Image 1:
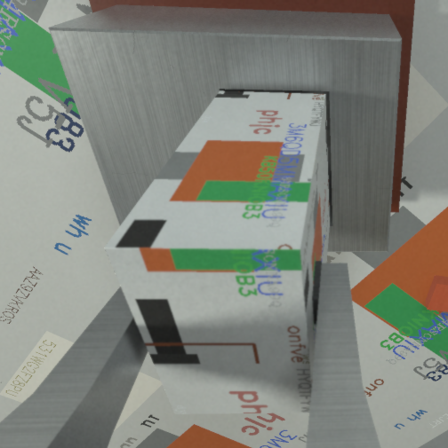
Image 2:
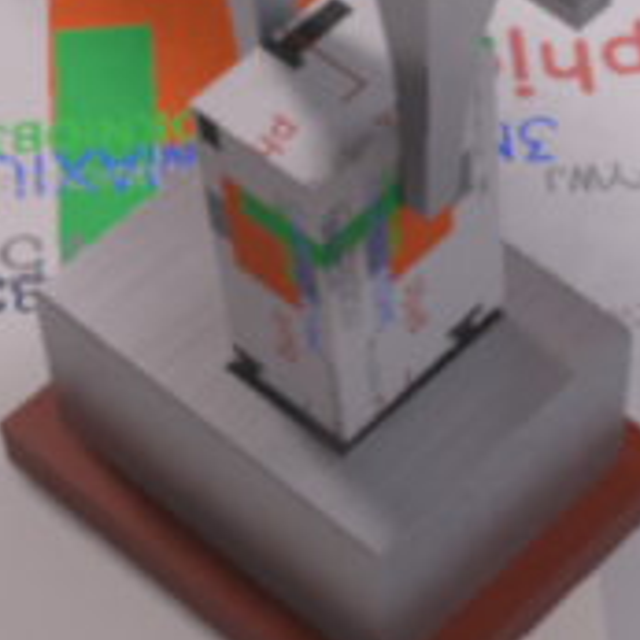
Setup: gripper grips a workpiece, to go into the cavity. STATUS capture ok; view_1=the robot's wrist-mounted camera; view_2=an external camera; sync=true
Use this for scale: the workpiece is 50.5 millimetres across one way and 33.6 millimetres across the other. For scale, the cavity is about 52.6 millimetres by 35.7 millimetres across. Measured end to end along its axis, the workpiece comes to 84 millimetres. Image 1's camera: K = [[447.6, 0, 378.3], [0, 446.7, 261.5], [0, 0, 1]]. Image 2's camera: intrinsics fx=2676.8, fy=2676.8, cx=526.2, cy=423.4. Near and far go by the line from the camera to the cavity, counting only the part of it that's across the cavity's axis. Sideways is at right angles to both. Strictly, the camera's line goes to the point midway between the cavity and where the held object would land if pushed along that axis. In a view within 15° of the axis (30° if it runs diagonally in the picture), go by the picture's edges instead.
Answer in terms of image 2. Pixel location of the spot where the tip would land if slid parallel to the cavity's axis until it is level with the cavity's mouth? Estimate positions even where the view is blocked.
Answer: [370, 336]
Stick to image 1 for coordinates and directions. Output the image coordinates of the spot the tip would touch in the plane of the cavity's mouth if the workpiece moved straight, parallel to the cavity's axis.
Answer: [281, 160]
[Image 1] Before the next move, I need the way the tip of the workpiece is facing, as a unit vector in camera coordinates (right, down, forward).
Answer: [-0.04, -0.62, 0.78]
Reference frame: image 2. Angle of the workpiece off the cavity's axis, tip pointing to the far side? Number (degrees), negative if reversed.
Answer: +1
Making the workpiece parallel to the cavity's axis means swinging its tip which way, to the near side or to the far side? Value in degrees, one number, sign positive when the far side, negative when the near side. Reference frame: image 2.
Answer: -1
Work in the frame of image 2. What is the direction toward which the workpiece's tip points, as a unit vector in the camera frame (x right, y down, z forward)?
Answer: [0.02, 0.56, 0.83]
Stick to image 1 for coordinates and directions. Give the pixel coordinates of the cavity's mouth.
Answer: [281, 164]
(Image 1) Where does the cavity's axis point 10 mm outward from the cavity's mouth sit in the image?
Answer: [278, 176]
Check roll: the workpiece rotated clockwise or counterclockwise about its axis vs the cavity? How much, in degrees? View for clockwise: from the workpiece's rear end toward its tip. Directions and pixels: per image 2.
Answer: 0°
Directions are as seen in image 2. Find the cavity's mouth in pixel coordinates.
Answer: [366, 340]
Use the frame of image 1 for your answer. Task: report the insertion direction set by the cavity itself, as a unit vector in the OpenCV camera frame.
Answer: [-0.06, -0.60, 0.80]
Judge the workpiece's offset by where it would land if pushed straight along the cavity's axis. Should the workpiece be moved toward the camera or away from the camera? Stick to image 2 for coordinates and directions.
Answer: toward the camera
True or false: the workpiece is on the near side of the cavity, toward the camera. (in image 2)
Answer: False
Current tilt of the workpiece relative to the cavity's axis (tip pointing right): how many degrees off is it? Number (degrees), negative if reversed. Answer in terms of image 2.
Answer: +2
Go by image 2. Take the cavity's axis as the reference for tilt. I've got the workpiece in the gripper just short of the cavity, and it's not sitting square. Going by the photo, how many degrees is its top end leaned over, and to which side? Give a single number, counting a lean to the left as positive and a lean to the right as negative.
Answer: 2°
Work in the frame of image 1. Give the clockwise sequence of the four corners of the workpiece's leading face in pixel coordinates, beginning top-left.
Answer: [219, 90], [325, 93], [329, 224], [243, 223]
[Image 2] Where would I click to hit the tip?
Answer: [370, 328]
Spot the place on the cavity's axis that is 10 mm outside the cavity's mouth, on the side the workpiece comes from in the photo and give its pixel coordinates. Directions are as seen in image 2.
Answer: [364, 312]
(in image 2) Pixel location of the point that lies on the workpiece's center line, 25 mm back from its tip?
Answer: [362, 258]
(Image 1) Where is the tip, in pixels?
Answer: [280, 164]
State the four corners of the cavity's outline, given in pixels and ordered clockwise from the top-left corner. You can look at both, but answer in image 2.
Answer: [223, 367], [388, 229], [506, 313], [341, 458]
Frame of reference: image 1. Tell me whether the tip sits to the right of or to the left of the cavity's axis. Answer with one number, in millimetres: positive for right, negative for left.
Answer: 0
